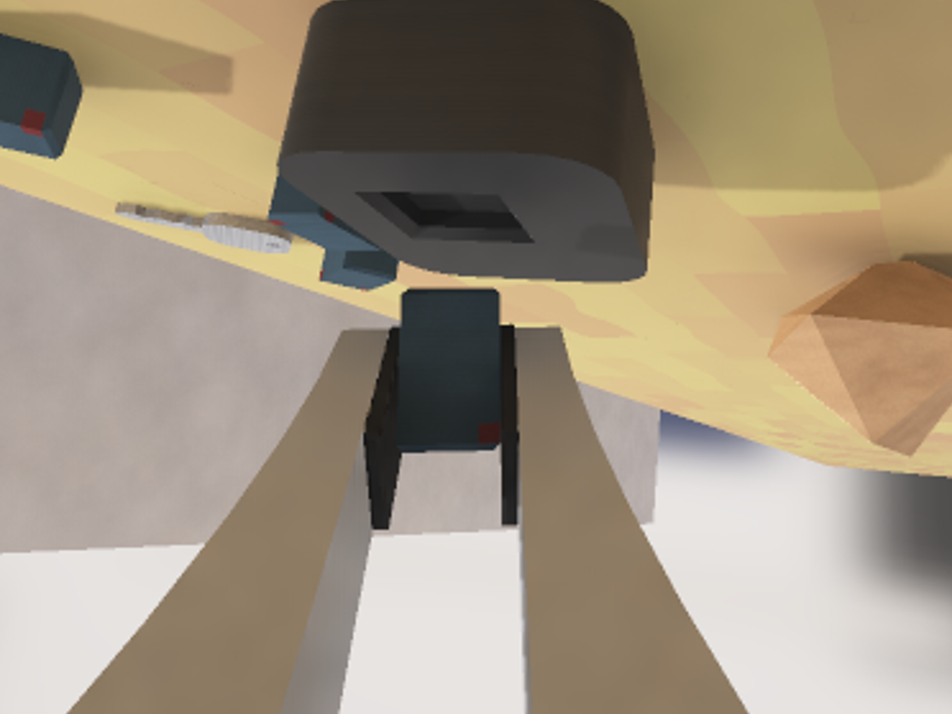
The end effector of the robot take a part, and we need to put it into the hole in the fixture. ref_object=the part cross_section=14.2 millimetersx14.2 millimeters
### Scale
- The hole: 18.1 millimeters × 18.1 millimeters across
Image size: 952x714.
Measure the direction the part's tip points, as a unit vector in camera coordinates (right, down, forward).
[-0.02, -0.96, 0.27]

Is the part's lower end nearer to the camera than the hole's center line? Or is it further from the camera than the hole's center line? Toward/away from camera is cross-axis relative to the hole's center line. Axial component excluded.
further

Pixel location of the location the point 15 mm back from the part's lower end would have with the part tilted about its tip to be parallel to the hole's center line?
[439, 395]

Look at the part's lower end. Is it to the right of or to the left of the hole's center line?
right

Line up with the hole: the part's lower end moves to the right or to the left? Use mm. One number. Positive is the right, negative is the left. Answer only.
-2.2

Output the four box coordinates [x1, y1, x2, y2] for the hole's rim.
[368, 195, 523, 239]

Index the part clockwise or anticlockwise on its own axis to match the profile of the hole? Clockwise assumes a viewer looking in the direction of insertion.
anticlockwise

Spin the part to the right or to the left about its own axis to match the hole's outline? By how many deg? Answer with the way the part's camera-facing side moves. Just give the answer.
left, 16°

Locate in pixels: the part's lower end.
[453, 296]

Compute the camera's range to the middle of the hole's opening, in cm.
11.1 cm

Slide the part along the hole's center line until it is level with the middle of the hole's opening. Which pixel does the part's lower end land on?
[463, 231]

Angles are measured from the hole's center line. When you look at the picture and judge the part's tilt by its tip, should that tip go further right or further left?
The tip should go further right.
